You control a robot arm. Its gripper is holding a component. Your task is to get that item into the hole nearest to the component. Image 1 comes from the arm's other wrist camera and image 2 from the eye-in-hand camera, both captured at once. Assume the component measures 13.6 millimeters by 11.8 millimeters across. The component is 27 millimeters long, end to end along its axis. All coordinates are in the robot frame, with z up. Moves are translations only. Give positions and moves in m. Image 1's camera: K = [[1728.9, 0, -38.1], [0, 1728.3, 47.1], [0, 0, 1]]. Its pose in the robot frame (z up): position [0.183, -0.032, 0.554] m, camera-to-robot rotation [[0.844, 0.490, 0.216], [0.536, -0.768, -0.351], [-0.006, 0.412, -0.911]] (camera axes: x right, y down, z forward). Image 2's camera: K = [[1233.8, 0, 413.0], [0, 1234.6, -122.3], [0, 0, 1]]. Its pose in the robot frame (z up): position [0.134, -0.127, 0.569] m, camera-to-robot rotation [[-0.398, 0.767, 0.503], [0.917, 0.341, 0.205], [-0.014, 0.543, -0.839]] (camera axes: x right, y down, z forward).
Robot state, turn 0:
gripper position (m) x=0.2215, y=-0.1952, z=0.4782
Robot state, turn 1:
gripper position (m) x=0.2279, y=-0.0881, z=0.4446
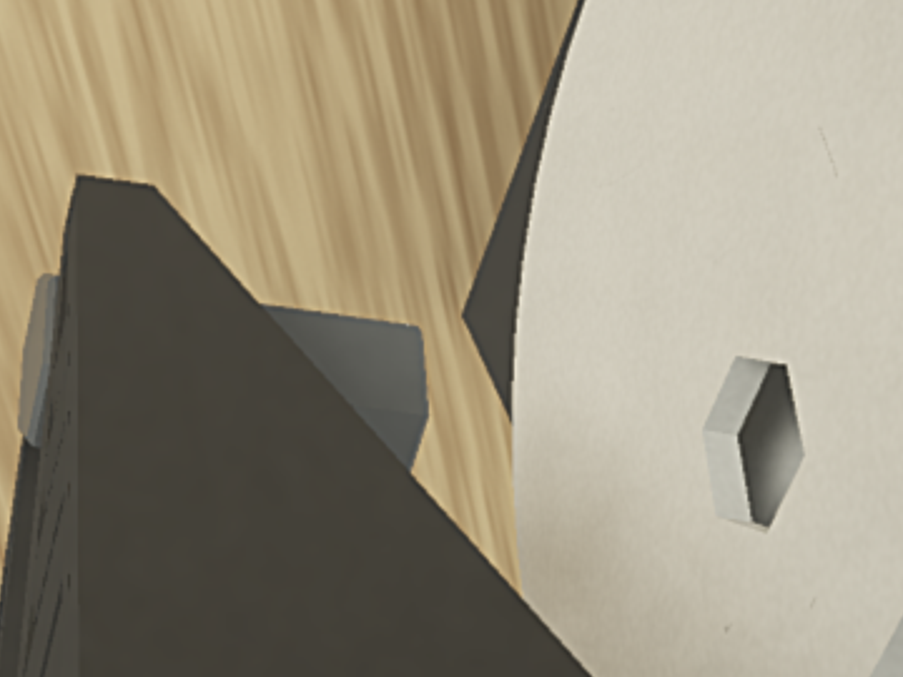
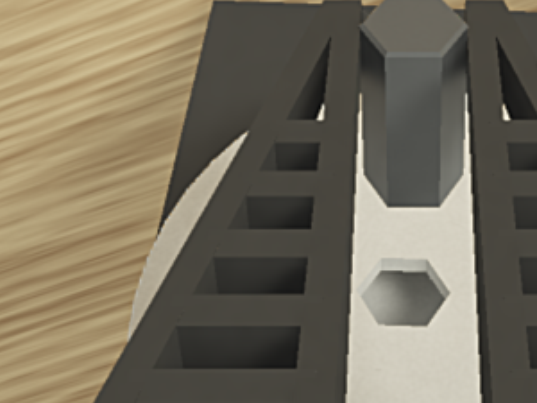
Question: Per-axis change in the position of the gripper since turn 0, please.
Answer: x=0.0064, y=0.1071, z=-0.0336
